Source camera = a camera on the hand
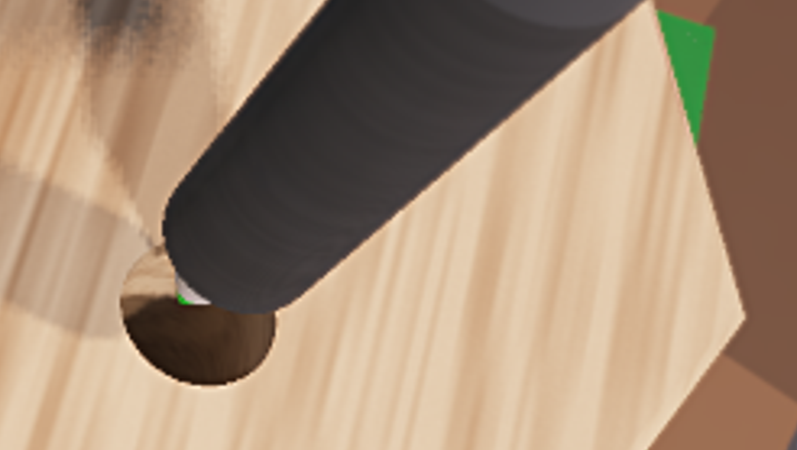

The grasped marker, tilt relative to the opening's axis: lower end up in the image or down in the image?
Up
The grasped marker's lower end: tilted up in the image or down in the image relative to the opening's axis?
Up
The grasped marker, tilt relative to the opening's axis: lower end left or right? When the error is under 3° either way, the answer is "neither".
neither
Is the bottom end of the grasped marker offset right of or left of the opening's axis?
Left
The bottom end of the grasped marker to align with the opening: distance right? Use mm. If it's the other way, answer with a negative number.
2.6
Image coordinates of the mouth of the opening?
(198, 311)
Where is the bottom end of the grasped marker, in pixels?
(184, 297)
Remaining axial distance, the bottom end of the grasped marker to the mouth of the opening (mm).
4.3 mm
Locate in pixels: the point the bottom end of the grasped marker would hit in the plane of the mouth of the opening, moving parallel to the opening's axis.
(173, 310)
